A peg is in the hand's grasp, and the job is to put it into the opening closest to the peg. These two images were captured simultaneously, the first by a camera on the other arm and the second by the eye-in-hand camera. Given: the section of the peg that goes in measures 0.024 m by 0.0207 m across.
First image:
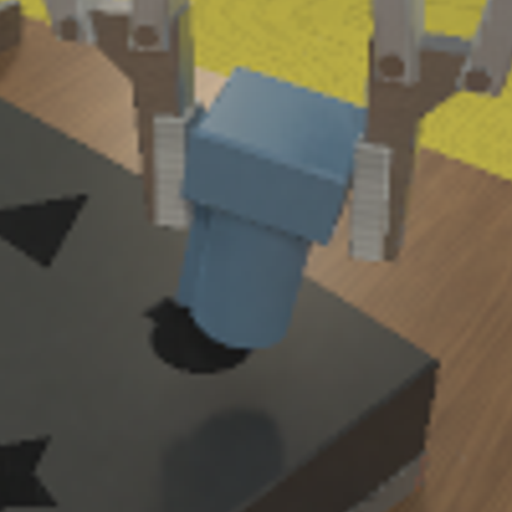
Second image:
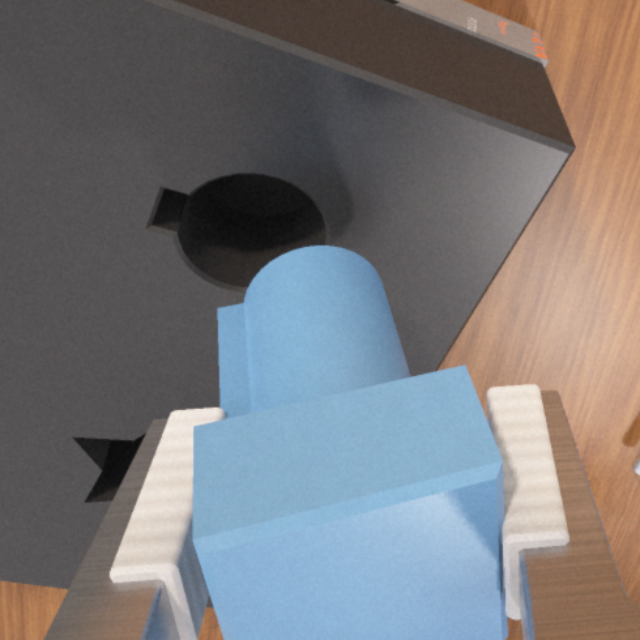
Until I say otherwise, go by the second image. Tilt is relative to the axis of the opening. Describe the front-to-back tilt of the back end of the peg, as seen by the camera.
Leaning toward the camera

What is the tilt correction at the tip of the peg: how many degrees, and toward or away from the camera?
6° toward the camera

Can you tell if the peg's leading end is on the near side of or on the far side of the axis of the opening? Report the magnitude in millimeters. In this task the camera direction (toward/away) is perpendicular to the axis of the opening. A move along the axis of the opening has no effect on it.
Far side, 2.1 mm

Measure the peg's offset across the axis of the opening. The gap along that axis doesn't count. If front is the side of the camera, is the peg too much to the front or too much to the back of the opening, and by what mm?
Too much to the back, 2.1 mm.

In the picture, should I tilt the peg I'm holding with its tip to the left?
No

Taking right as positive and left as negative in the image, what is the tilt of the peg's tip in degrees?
-8°

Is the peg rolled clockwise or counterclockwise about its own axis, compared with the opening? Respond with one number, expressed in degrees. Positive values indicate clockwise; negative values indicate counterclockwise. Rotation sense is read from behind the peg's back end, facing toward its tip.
-27

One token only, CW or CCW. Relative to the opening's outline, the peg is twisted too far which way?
CCW
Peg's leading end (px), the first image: (239, 320)
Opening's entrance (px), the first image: (202, 336)
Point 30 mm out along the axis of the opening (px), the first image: (202, 228)
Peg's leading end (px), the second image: (314, 298)
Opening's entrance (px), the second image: (252, 236)
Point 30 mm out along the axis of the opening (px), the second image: (229, 381)
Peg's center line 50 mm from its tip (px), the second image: (369, 595)
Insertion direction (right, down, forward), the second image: [-0.12, -0.56, 0.82]
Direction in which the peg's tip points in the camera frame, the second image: [-0.28, -0.48, 0.83]
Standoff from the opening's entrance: 11.1 mm
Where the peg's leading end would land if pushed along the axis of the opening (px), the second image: (317, 252)
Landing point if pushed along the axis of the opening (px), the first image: (238, 358)
